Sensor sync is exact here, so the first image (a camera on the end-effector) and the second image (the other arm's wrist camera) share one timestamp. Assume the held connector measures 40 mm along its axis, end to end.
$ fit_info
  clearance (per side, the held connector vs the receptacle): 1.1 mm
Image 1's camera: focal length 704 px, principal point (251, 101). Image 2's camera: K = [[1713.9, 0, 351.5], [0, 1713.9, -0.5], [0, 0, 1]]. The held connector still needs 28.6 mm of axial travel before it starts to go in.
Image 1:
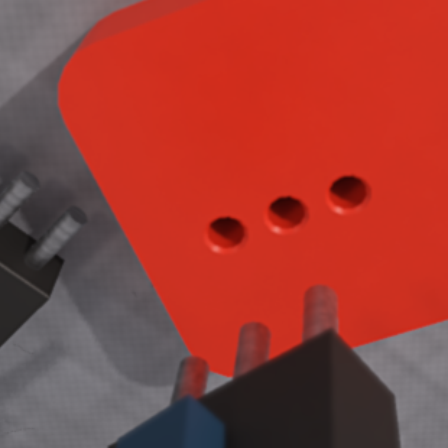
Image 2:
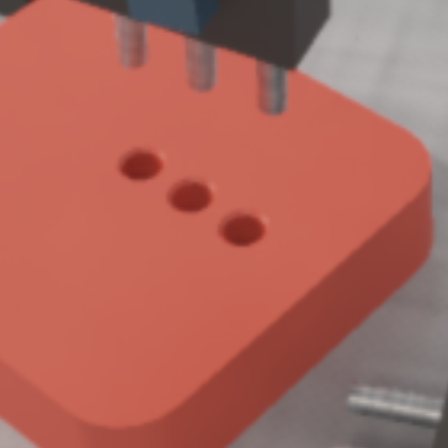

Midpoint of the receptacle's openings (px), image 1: (286, 215)
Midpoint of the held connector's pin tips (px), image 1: (255, 334)
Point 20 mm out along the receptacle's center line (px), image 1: (292, 284)
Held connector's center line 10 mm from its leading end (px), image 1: (248, 387)
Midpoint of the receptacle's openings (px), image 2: (191, 194)
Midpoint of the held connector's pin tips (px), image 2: (202, 81)
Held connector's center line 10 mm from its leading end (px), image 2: (200, 34)
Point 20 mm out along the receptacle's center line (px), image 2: (178, 105)
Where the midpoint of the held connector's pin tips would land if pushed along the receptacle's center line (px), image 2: (219, 211)
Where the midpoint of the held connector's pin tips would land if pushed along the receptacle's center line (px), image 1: (253, 226)
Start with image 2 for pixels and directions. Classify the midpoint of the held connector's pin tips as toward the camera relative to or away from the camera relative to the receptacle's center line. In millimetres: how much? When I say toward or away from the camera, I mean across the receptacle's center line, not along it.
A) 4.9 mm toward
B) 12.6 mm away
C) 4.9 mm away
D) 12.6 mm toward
A
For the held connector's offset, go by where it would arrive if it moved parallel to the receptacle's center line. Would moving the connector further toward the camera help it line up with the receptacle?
No
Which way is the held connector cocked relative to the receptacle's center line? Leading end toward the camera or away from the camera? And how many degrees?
Away, 4.6°
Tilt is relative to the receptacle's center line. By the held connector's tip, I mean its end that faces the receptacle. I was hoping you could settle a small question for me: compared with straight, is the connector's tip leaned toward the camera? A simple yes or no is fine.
No
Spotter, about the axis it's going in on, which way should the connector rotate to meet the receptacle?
Clockwise
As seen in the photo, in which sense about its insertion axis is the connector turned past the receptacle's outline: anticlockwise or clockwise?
anticlockwise
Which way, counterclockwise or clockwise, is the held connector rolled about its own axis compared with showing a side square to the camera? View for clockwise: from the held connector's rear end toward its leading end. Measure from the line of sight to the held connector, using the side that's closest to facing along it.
Clockwise
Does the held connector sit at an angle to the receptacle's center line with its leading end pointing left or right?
Left
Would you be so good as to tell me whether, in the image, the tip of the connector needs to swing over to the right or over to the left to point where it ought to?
It needs to swing 3.3° over to the right.
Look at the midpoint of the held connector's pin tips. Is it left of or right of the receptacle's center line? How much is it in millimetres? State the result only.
Right, 4.2 mm
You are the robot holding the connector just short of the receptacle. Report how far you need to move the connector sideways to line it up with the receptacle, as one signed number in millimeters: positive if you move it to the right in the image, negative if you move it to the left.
-4.2 mm
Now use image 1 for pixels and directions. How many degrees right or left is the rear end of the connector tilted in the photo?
5.5° left.
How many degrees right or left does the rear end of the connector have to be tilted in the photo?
5.5° right.
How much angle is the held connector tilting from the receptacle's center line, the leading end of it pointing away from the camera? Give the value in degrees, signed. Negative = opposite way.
-1.4
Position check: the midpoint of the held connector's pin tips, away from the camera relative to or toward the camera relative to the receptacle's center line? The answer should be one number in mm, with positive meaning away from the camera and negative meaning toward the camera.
2.1
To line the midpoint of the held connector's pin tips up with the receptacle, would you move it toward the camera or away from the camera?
Toward
